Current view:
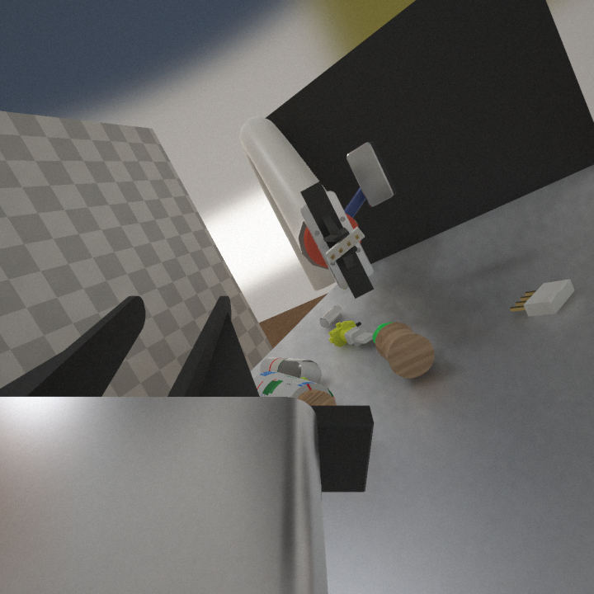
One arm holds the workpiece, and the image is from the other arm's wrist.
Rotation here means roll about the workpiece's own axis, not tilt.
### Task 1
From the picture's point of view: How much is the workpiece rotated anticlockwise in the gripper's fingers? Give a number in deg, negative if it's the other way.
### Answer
12

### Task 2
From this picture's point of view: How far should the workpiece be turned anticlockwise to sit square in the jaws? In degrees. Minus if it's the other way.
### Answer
-12

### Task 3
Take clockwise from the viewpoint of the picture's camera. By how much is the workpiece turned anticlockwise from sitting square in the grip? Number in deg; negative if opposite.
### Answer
12

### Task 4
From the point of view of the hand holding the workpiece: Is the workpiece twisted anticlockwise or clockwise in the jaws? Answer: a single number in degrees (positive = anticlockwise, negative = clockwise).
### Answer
-12
